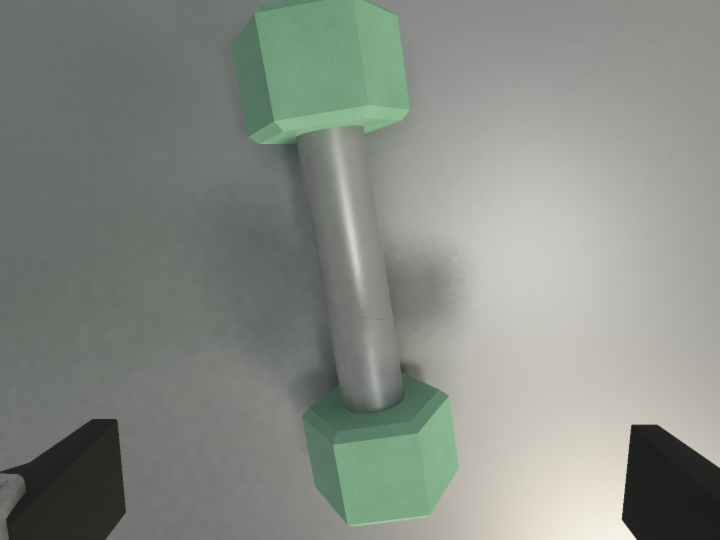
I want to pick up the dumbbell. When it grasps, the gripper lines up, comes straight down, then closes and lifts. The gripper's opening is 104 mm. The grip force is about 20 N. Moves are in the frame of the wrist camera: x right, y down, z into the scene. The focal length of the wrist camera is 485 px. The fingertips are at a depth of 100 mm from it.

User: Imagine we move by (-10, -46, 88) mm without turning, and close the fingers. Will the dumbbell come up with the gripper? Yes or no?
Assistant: Yes

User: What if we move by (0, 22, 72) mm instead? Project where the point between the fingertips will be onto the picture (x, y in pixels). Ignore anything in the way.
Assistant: (366, 447)

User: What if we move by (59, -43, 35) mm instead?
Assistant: (579, 265)

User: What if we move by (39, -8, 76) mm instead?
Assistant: (474, 363)

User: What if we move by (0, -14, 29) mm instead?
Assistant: (368, 373)

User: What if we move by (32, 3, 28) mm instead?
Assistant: (488, 438)

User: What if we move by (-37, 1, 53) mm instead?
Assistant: (250, 403)

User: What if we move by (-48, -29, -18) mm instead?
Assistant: (91, 343)
